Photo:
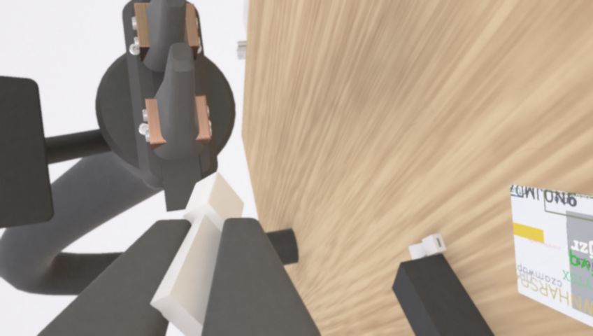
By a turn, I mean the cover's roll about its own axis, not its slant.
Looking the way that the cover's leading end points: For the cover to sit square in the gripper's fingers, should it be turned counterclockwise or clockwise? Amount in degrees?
clockwise, 31 degrees
